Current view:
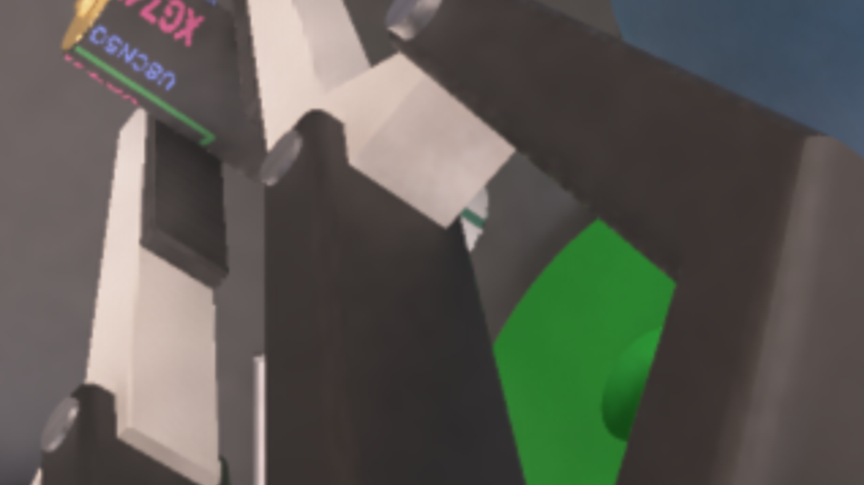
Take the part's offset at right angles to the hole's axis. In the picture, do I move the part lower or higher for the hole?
Move it lower in the picture.
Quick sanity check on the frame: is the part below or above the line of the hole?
Above
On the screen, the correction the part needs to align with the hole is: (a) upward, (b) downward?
(b) downward
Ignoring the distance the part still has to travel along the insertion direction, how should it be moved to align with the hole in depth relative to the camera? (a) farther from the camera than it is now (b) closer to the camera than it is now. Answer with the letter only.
b
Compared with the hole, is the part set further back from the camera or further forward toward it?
Further back
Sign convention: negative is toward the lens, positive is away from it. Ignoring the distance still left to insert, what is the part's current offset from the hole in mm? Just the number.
4
